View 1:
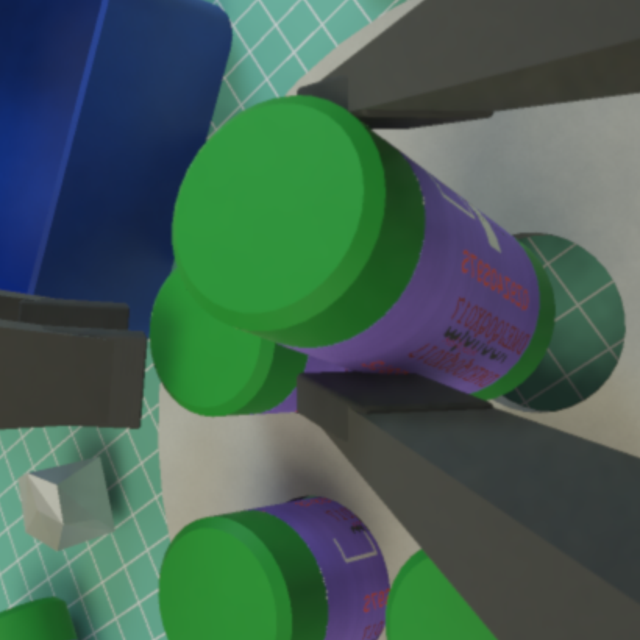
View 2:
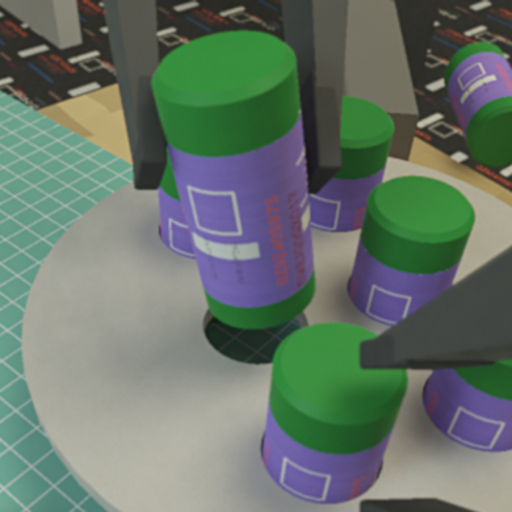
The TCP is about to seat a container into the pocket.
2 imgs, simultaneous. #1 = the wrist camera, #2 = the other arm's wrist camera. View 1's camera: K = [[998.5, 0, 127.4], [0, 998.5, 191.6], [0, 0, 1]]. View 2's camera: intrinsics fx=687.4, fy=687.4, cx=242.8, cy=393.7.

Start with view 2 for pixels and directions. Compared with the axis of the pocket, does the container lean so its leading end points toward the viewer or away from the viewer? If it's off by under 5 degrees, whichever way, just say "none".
none

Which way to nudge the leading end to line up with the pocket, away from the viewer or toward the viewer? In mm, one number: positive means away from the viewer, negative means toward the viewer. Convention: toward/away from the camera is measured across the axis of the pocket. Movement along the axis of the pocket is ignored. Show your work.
View 2: leading end at (261, 294), pocket at (255, 324)
View 1: leading end at (465, 315), pocket at (530, 321)
Let g be the gap along the axis, d the offset away from view 2's camera, and s the offset to the right in view 2
s ≈ 1.0 mm
In view 2 it looks 9.2 mm out along the axis: 0.71 g + 0.71 d = 9.2
In view 1 it looks 11.2 mm out along the axis: 0.38 g - 0.89 d + 0.26 s = 11.2
Solving: g = 17.7 mm, d = -4.7 mm
Answer: 4.7

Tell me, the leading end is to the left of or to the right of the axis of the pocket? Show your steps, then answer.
Leading end at (261, 294), pocket at (255, 324)
Gap along the axis ≈ 17.7 mm
Pushed straight in, it lands at (258, 335)
Its miss has a component of 3.1 px to the right
Scale that way ≈ 3.05 px/mm
Offset = 3.1 / 3.05 = 1.0 mm
Answer: Right
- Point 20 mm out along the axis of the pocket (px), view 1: (485, 318)
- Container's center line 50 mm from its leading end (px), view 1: (338, 246)
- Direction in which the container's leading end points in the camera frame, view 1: [0.63, 0.30, 0.72]
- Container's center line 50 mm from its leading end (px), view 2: (235, 145)
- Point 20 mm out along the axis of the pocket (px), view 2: (259, 278)
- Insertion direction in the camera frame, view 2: [-0.04, 0.63, 0.77]
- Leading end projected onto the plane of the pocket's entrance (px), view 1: (506, 317)

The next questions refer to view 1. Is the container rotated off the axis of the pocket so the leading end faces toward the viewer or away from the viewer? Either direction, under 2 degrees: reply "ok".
Away

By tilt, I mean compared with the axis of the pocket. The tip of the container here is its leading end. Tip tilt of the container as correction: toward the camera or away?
As correction, the tip should be tilted 3° toward the camera.
